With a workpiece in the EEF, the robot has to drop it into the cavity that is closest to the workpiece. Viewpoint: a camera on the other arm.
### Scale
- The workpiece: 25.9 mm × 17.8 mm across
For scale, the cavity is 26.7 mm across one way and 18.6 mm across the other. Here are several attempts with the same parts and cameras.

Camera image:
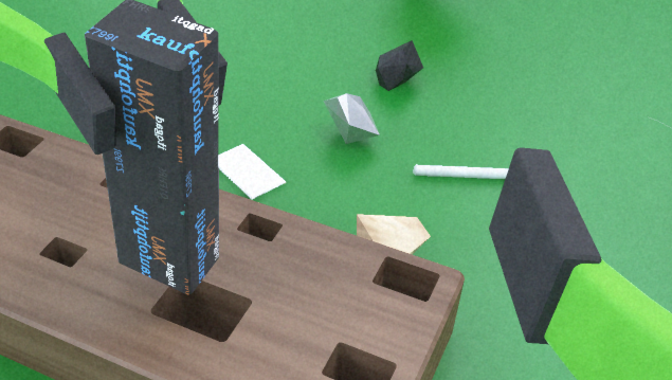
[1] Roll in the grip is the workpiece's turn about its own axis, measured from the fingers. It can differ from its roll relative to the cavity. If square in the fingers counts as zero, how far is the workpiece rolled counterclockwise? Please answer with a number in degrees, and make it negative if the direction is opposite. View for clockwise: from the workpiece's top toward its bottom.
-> 28
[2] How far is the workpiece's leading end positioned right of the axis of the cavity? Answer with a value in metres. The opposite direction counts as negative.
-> -0.008
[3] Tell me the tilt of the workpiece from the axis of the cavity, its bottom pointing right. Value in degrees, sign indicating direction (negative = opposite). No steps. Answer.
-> -3
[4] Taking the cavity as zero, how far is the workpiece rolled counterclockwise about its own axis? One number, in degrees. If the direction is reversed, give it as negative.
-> -1
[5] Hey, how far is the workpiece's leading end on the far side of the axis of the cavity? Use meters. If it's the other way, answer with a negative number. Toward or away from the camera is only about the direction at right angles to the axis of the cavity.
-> 0.009

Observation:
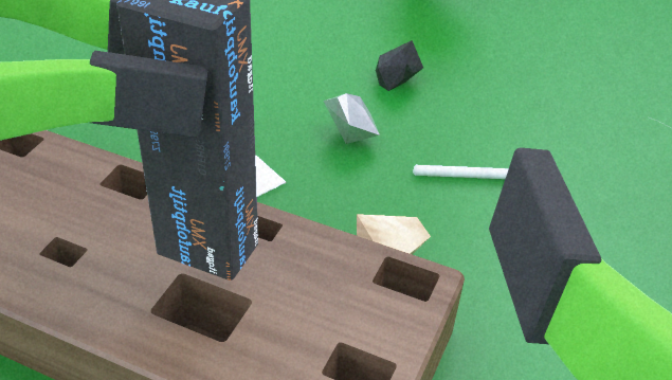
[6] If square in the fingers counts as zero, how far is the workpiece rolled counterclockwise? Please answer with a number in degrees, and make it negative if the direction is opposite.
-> -27
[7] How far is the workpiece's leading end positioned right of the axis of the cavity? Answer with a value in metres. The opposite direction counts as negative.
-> 0.004
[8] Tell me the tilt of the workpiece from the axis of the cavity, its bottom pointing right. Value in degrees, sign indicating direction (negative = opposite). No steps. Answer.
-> 0
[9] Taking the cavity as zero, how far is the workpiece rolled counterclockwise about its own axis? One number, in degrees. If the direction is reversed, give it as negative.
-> 1
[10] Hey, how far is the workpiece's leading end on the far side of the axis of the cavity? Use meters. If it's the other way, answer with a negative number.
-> 0.006

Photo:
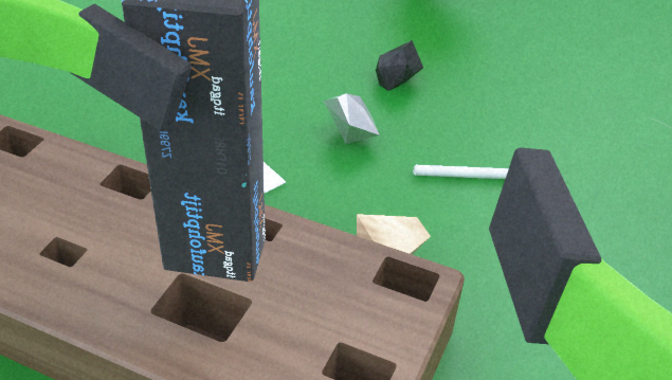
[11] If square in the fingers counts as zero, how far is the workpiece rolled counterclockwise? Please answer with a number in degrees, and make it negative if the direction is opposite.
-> 16
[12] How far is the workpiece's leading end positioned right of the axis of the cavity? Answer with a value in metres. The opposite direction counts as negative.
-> 0.005
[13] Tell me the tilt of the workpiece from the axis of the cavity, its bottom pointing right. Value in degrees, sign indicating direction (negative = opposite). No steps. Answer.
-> 0
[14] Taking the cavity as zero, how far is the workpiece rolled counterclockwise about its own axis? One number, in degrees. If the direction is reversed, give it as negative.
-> 16
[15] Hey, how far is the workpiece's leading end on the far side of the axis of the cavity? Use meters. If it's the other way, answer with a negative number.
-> -0.004

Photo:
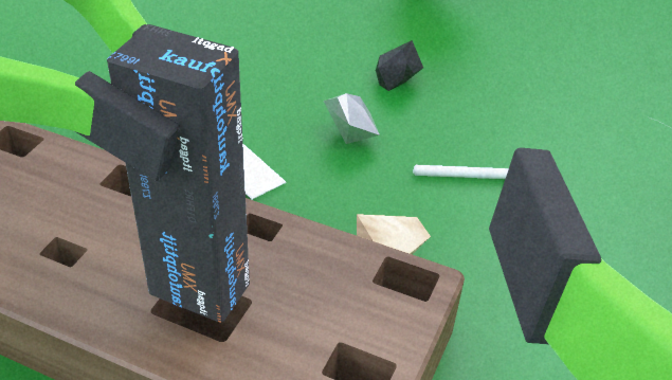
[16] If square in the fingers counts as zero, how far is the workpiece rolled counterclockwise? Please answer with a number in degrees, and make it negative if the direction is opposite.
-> 0
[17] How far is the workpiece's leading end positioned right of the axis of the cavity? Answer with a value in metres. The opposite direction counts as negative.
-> 0.000
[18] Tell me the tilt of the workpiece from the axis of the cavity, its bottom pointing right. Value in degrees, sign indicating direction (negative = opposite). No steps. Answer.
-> 0
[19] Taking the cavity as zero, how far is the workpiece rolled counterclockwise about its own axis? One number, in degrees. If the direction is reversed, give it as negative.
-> 0
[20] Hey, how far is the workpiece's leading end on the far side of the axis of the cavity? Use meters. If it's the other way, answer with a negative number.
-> 0.000

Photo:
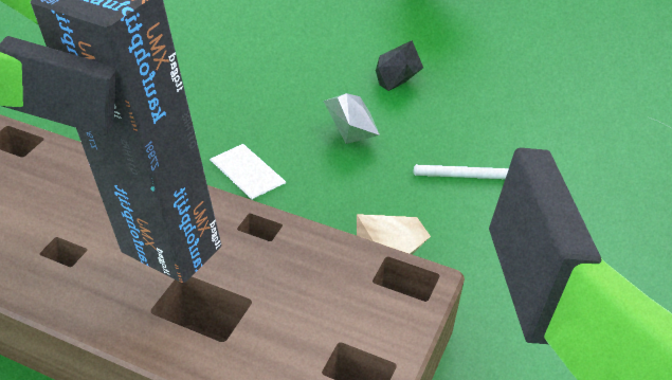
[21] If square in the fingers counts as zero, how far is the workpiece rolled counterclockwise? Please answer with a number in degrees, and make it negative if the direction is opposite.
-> -25
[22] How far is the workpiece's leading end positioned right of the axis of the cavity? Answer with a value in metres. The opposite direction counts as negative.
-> -0.007
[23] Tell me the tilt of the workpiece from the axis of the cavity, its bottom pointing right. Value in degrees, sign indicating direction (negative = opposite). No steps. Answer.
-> 6
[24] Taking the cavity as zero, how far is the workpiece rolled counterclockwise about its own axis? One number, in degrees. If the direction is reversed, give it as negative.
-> -10
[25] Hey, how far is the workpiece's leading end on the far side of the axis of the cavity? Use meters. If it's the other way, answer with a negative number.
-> 0.005

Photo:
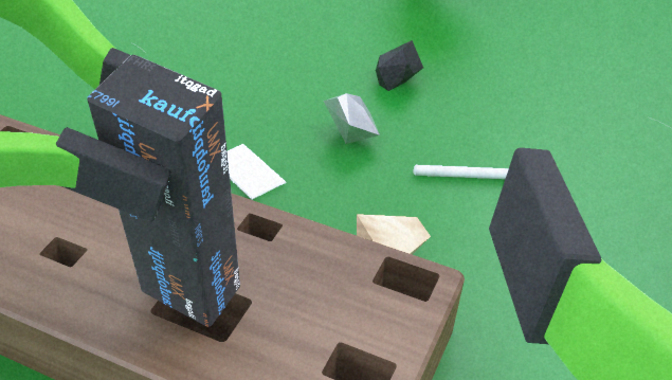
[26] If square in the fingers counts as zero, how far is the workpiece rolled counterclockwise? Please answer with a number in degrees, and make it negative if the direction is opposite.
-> -16
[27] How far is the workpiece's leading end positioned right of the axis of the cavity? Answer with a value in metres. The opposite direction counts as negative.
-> -0.003
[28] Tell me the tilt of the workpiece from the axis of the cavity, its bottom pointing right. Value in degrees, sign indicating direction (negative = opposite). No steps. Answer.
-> 2
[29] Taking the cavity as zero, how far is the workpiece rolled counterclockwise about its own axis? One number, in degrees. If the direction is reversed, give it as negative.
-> -4
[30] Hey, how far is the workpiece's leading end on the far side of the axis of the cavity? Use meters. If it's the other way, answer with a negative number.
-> 0.004

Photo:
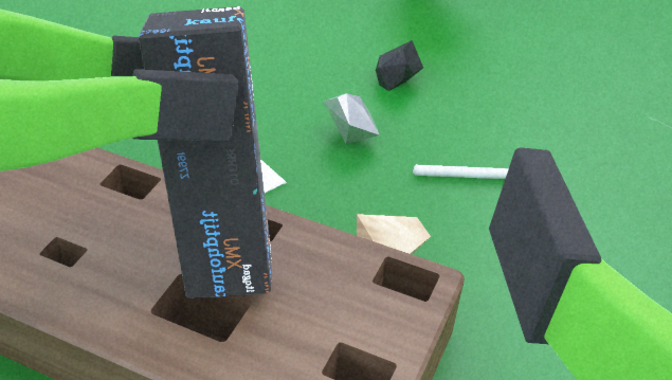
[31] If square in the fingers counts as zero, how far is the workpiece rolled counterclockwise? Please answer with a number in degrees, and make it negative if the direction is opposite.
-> -21
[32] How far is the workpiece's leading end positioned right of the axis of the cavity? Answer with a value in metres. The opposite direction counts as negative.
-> 0.010
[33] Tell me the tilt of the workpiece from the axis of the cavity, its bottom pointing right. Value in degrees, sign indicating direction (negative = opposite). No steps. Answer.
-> 3
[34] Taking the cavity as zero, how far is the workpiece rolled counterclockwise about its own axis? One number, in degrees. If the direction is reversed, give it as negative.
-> 26
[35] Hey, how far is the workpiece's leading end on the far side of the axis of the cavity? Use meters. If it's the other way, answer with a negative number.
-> 0.006
